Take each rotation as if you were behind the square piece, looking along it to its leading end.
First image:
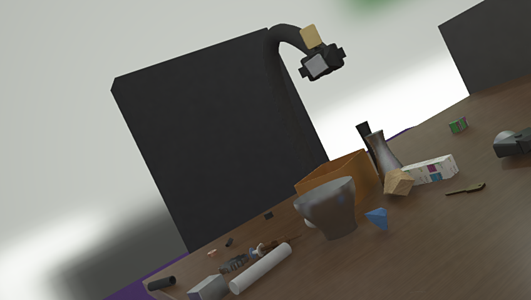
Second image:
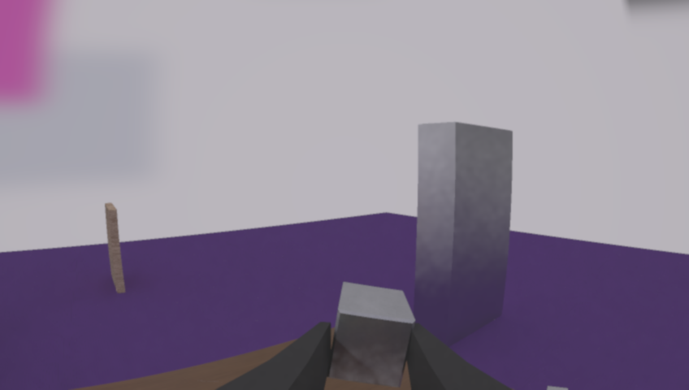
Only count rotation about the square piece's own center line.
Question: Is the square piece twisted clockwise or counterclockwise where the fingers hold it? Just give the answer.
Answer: clockwise
